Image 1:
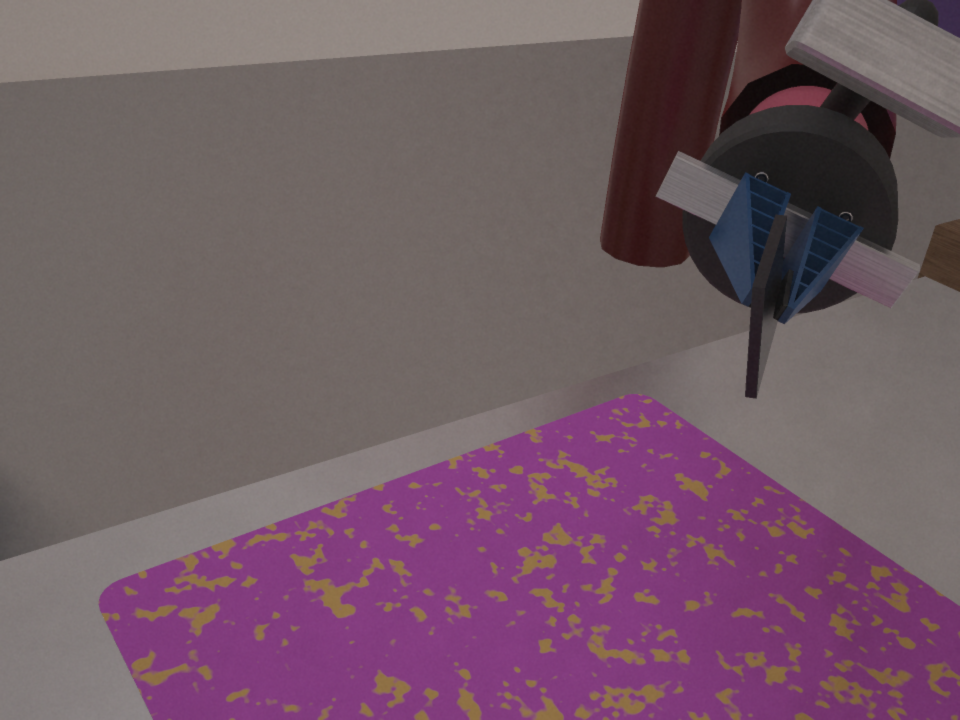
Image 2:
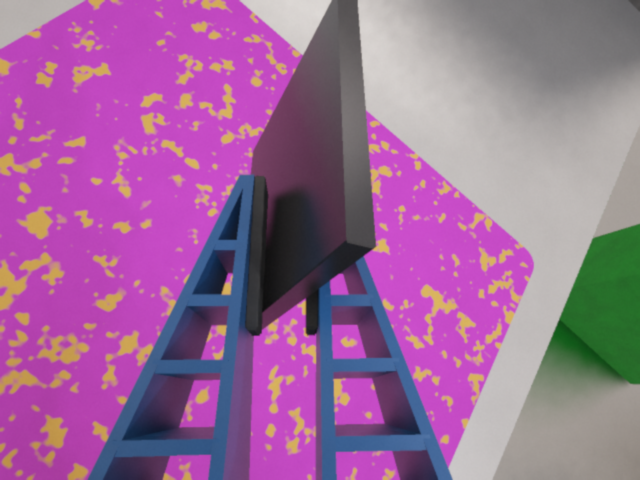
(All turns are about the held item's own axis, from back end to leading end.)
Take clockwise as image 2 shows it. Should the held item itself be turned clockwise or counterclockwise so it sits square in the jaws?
counterclockwise

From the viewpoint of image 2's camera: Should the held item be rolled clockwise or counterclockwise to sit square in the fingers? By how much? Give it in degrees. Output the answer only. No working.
counterclockwise, 24°
